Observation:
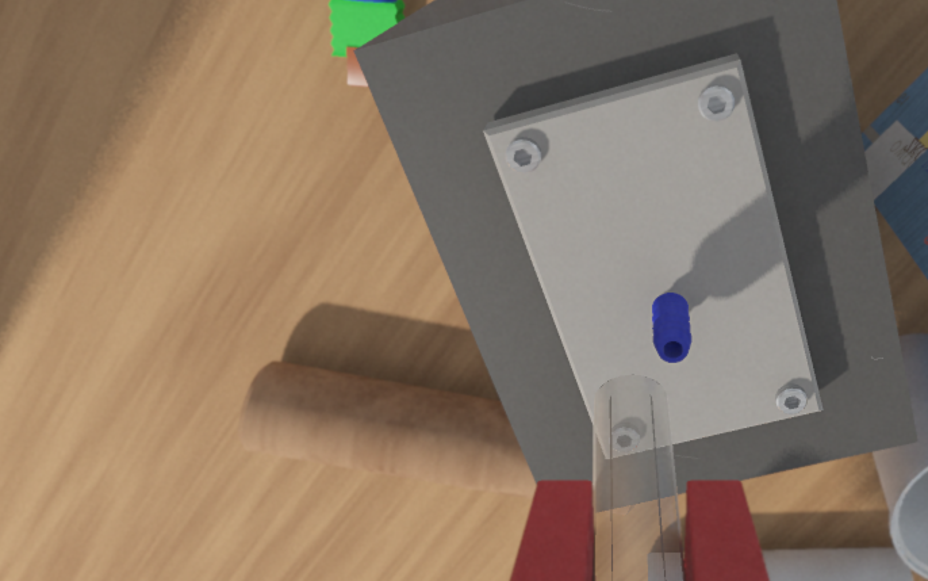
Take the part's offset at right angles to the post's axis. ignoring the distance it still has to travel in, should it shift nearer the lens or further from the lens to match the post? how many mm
nearer the lens, 7.8 mm
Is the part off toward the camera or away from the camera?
away from the camera
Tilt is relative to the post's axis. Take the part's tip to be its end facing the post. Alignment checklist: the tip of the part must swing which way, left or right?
right
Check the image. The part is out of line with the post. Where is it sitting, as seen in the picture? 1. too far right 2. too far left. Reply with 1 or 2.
2
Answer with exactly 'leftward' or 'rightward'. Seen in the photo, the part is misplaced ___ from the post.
leftward
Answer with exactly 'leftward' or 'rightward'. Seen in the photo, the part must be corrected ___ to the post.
rightward
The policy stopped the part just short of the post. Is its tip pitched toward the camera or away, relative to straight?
Its tip is pitched toward the camera.
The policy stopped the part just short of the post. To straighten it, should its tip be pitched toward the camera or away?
Its tip should be pitched away from the camera.
